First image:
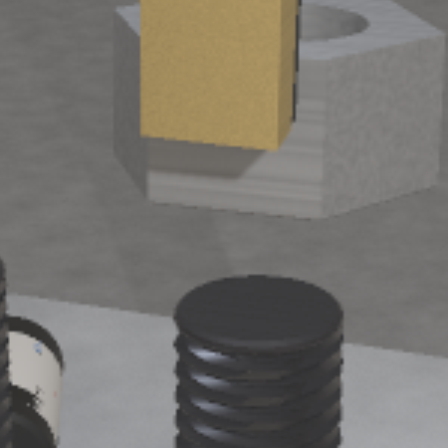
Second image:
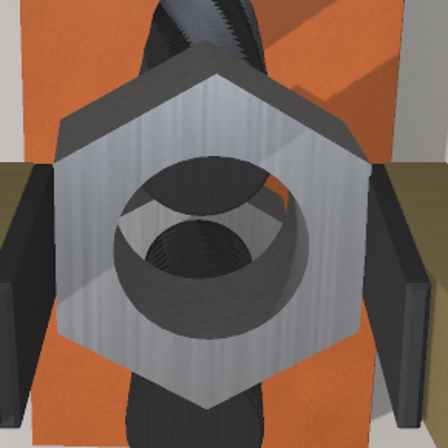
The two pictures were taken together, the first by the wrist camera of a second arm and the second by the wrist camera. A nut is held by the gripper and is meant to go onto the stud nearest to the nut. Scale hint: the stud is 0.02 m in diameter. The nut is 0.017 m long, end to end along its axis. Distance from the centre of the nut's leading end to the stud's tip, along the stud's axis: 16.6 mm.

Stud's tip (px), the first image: (258, 306)
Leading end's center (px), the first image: (271, 171)
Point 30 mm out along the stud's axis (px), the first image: (260, 54)
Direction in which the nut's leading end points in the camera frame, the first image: [-0.01, 0.96, 0.29]
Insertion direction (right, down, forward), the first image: [0.01, 0.94, 0.35]
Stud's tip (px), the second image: (201, 146)
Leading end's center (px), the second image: (201, 197)
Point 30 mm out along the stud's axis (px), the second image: (200, 226)
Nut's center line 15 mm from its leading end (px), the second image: (210, 243)
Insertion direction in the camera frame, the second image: [0.00, -0.36, 0.93]
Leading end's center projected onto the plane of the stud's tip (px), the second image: (202, 156)
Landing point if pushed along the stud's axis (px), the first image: (270, 308)
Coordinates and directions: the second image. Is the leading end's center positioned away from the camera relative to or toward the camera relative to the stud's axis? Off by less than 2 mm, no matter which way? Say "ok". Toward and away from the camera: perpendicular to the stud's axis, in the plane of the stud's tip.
ok
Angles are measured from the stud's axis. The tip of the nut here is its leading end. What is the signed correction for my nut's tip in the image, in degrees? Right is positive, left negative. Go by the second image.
4.0°
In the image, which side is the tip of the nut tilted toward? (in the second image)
Left
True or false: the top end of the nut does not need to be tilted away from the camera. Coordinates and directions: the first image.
True
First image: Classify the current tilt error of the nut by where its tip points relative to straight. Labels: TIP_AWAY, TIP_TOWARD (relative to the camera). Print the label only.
TIP_TOWARD
